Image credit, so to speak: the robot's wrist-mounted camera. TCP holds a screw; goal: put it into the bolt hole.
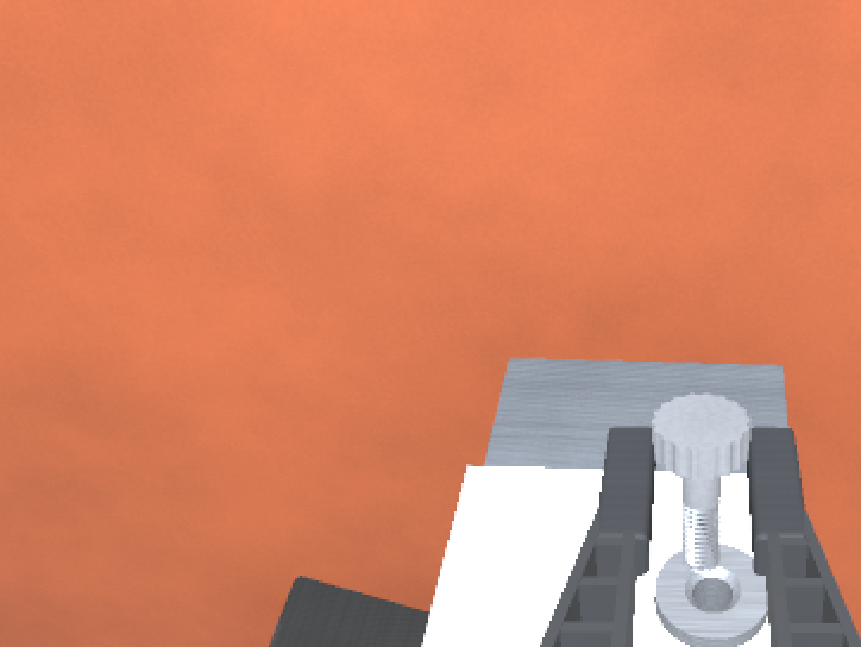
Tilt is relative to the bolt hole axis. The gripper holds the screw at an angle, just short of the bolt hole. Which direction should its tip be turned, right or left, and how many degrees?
Left, 2.6 degrees
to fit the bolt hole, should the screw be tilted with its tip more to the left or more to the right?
left
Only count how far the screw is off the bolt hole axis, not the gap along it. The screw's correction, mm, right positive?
2.2 mm
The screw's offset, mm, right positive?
-2.2 mm
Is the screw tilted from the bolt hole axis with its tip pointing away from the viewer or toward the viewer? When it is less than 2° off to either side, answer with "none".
toward
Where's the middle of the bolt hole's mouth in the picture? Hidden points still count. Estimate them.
(712,588)
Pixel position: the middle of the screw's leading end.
(700,560)
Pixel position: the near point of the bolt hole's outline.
(711,606)
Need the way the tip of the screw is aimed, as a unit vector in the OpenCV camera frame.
[0.01, 0.87, 0.49]
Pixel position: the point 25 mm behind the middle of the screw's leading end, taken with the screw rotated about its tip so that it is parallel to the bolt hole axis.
(707,449)
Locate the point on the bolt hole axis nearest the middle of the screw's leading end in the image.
(714,560)
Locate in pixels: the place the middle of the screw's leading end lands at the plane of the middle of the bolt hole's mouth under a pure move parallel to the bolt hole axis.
(699,589)
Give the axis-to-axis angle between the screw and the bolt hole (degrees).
9.7°
